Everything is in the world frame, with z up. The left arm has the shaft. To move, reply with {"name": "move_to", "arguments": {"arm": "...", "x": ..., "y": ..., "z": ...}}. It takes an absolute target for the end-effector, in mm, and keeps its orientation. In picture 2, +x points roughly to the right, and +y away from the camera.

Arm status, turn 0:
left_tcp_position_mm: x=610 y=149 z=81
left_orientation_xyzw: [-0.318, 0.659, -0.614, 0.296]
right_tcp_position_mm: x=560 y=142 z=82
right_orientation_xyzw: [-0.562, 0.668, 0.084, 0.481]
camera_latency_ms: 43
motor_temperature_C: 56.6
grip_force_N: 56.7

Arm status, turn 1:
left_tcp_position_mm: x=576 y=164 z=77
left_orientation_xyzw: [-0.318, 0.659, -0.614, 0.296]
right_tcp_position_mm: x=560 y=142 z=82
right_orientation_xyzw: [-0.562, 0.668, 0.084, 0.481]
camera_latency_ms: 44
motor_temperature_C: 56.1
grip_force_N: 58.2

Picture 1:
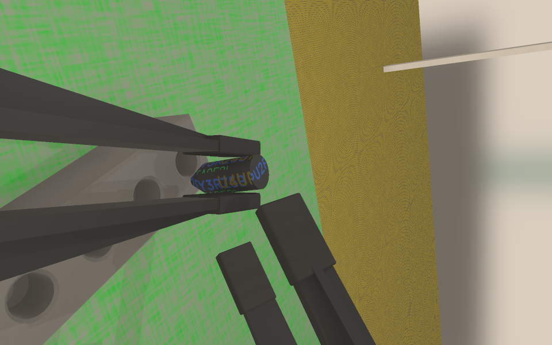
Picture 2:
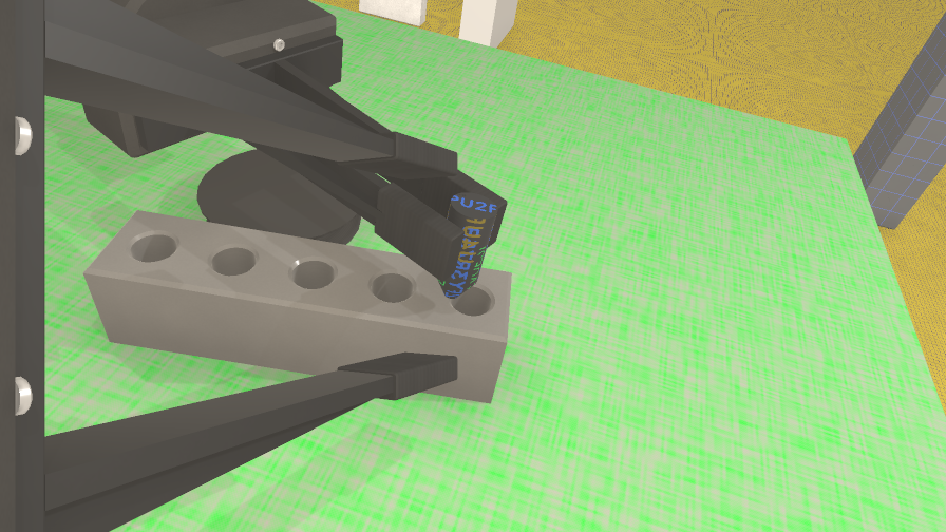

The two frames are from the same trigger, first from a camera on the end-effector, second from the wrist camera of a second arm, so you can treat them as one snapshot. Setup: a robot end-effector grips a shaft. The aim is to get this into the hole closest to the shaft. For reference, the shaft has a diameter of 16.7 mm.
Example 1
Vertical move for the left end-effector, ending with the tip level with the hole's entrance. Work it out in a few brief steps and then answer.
Now at x=576 y=164 z=77
Move by x=0 y=0 z=-7
x: 576 + 0 = 576
y: 164 + 0 = 164
z: 77 - 7 = 70
Final answer: {"name": "move_to", "arguments": {"arm": "left", "x": 576, "y": 164, "z": 70}}

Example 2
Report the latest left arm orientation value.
[-0.318, 0.659, -0.614, 0.296]
